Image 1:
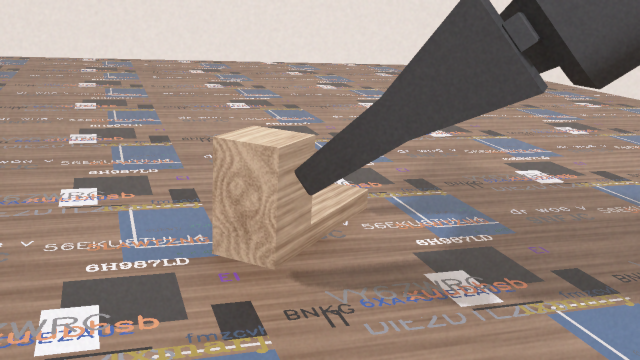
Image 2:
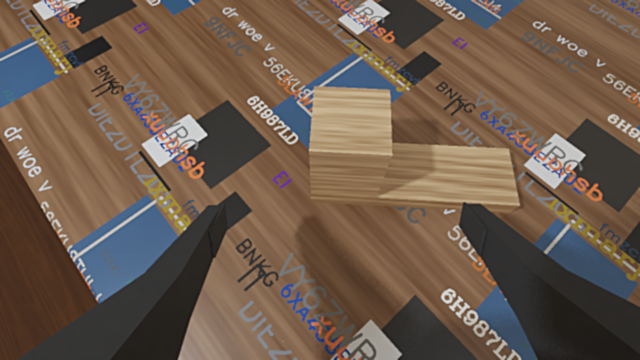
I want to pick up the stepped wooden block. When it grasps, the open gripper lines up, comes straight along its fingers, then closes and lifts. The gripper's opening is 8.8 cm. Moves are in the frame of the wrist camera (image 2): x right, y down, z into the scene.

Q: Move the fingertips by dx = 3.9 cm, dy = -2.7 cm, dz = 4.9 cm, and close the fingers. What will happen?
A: A finger hits the stepped wooden block on the way in.

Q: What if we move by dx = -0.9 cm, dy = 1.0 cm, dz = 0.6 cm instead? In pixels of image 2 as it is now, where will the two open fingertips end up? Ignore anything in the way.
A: (206, 240) and (430, 239)

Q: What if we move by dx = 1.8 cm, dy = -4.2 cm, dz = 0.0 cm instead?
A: (274, 102) and (508, 101)

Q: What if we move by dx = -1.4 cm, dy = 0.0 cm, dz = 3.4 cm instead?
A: (215, 208) and (402, 207)

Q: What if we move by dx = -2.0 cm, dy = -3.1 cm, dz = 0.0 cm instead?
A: (174, 133) and (408, 132)

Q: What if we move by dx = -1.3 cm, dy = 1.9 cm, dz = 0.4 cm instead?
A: (196, 262) and (422, 260)

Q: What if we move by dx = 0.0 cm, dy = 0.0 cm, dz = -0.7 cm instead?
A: (221, 217) and (468, 216)

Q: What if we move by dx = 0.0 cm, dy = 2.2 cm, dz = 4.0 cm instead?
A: (248, 252) and (428, 250)
